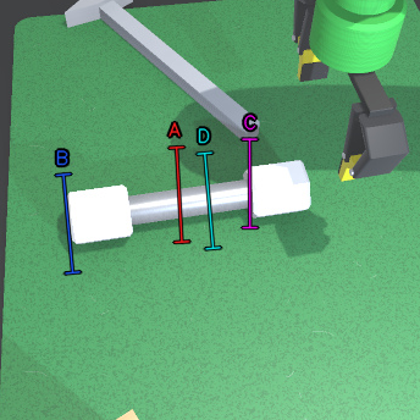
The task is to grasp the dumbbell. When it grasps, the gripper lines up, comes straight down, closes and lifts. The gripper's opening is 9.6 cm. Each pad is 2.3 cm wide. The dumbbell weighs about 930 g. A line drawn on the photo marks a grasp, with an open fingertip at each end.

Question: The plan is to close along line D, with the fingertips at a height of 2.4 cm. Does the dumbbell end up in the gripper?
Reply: No
